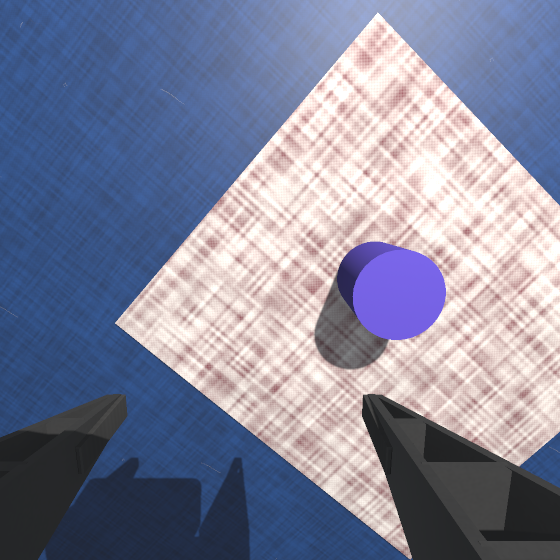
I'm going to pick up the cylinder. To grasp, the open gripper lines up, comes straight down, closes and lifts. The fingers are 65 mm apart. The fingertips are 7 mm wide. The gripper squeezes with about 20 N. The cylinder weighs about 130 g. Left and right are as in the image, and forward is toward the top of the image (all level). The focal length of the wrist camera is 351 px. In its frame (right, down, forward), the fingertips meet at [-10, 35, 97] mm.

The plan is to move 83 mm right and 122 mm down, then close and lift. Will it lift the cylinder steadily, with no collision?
Yes

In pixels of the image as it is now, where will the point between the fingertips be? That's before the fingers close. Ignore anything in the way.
[398, 298]

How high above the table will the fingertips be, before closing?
51 mm
